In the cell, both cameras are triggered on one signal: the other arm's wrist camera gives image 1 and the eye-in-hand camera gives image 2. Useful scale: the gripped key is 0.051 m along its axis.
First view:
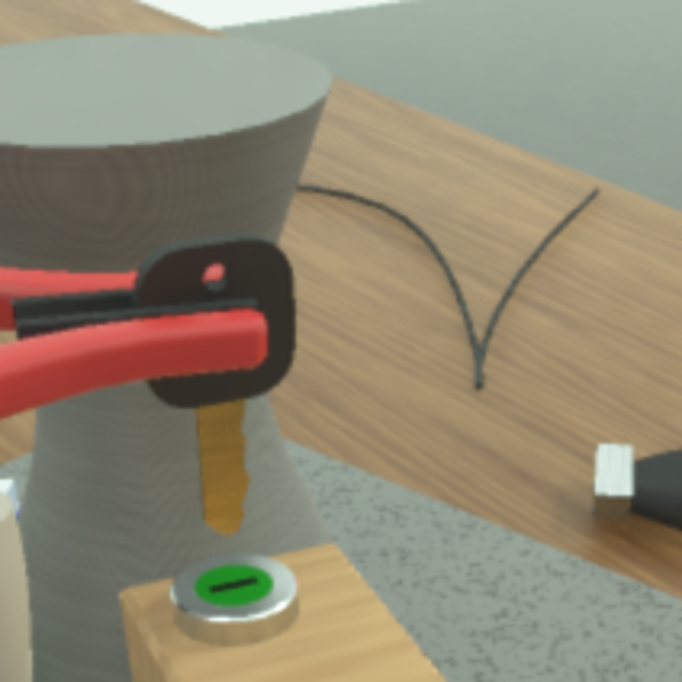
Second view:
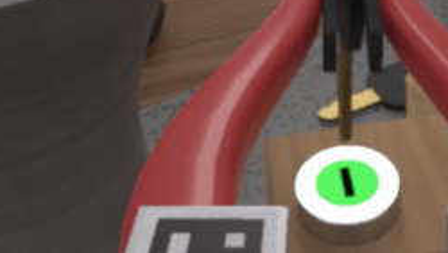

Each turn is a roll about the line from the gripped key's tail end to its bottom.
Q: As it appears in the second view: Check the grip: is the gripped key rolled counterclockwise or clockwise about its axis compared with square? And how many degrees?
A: 8° counterclockwise
